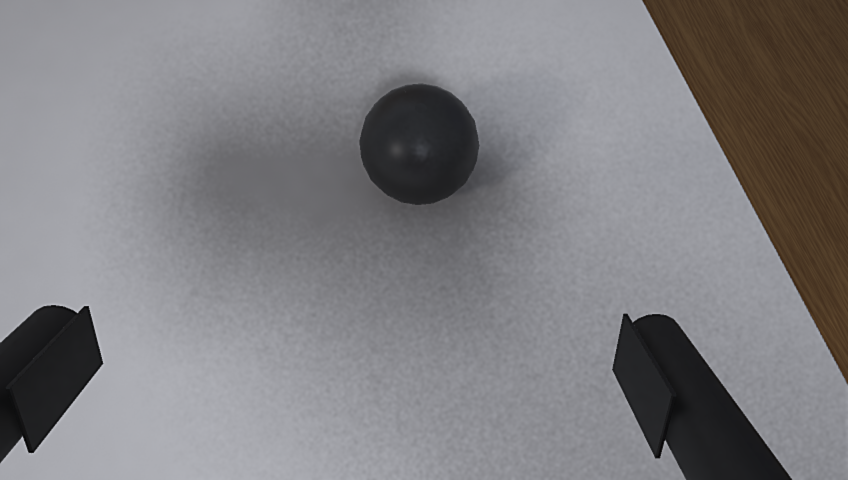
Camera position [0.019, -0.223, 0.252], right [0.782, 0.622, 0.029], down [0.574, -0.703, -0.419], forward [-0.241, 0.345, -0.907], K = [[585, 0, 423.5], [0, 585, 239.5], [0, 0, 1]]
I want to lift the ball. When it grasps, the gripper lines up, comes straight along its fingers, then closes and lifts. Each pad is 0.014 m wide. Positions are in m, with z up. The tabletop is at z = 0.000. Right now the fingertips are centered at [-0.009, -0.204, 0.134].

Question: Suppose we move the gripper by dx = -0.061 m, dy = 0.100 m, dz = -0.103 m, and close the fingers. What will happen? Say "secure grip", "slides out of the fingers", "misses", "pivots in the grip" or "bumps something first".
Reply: secure grip
